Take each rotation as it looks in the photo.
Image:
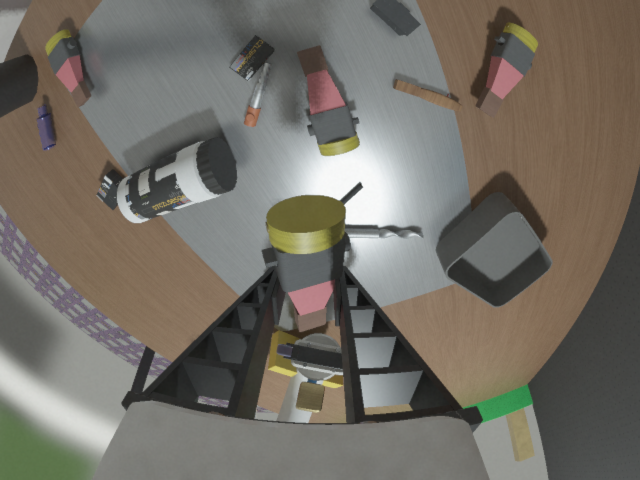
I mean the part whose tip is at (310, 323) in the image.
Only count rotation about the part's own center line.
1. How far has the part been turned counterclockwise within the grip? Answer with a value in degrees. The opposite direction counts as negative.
21.7
